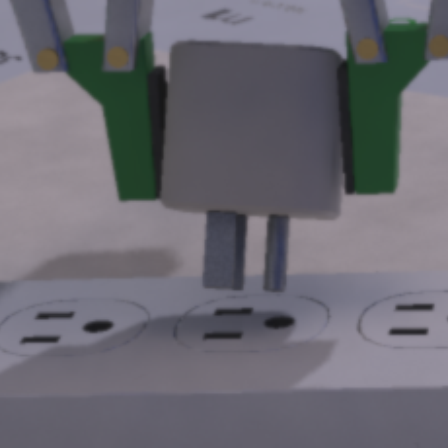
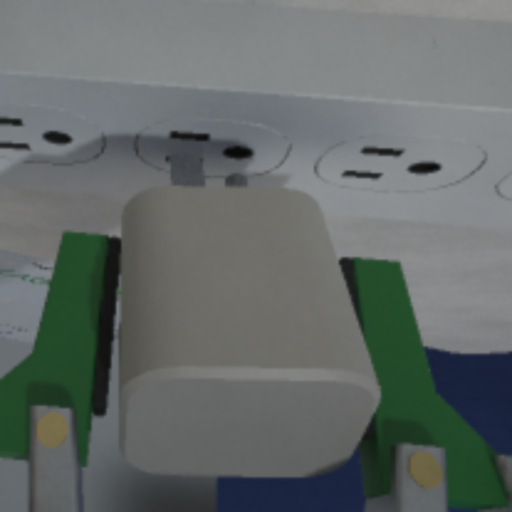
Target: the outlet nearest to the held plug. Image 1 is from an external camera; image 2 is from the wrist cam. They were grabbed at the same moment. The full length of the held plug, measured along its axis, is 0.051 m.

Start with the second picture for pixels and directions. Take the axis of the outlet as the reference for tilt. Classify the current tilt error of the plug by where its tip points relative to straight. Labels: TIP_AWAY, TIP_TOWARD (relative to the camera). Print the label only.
TIP_AWAY
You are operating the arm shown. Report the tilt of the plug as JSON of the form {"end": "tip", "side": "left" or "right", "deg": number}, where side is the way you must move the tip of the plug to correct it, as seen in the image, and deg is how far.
{"end": "tip", "side": "right", "deg": 7}
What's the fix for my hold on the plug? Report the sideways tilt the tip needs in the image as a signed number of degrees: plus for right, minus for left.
7°
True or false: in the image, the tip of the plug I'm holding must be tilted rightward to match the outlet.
True
